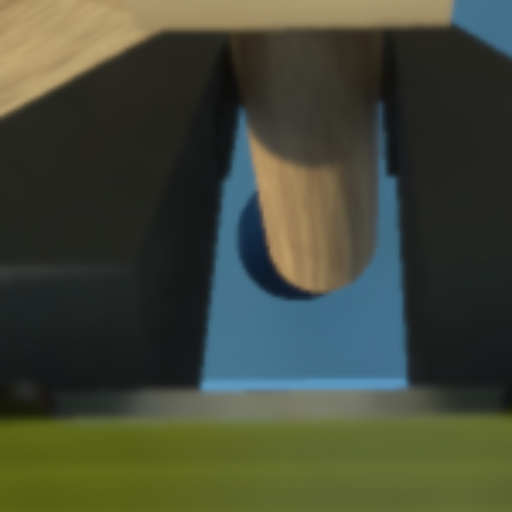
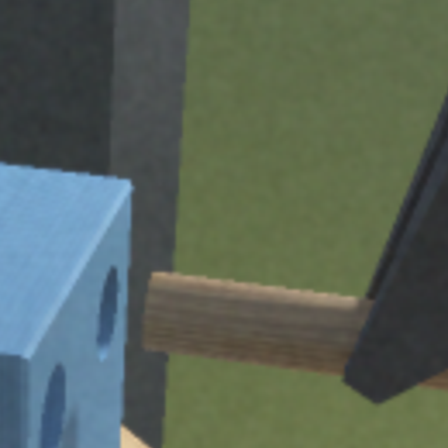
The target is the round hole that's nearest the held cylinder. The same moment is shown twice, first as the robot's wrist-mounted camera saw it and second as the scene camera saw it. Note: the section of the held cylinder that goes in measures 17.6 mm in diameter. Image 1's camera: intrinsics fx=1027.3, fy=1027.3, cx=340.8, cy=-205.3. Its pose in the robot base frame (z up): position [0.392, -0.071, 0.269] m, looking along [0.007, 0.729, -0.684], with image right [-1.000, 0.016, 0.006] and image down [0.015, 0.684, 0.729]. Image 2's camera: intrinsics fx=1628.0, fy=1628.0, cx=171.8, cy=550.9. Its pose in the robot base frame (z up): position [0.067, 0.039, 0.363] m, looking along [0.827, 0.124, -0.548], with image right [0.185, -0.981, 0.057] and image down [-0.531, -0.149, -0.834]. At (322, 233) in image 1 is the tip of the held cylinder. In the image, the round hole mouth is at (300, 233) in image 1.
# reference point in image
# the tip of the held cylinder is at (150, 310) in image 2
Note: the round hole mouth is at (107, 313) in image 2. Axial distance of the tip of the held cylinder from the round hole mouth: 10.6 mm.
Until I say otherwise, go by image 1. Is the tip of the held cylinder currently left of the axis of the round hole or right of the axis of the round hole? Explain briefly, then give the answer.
Leading end at (322, 233), round hole at (300, 233)
Gap along the axis ≈ 10.6 mm
Pushed straight in, it lands at (324, 257)
Its miss has a component of 22.1 px right
Scale that way ≈ 5.94 px/mm
Offset = 22.1 / 5.94 = 3.7 mm
Answer: right
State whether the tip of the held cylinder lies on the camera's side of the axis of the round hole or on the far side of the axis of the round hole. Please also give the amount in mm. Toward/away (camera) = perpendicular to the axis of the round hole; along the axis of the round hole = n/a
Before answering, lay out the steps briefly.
Image 1: leading end at (322, 233), round hole at (300, 233)
Image 2: leading end at (150, 310), round hole at (107, 313)
Let g be the gap along the axis, d the offset away from image 1's camera, and s the offset to the right in image 1
s ≈ 3.7 mm
In image 1 it looks -0.6 mm out along the axis: 0.35 g + 0.94 d - 0.03 s = -0.6
In image 2 it looks 9.4 mm out along the axis: 0.98 g + 0.1 d - 0.15 s = 9.4
Solving: g = 10.6 mm, d = -4.5 mm
Answer: 4.5 mm to the camera's side
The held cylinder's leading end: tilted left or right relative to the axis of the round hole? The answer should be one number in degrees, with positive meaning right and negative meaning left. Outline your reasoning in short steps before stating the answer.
Leading end at (322, 233)
50 mm back along its center line: (311, 84)
If it were straight, that would be at (311, 84)
The difference has a component of 0.0 px right
At about 8.04 px/mm, that's 0.0 / 8.04 = 0.0 mm
Its back end leans asin(0.0 / 50) = 0° that way
Answer: 0
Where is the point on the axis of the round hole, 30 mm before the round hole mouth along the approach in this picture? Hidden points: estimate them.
(290, 158)
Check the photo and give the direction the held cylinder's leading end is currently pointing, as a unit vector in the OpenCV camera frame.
[0.02, 0.68, 0.73]
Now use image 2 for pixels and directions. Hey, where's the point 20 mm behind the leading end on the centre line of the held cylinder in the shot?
(238, 322)
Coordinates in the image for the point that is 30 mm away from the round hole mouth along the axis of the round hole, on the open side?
(236, 330)
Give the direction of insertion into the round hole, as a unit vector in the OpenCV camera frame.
[-0.98, -0.15, 0.12]
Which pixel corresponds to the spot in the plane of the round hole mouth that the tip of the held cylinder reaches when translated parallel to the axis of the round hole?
(104, 304)
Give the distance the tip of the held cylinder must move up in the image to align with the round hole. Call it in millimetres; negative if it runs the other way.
-1.8
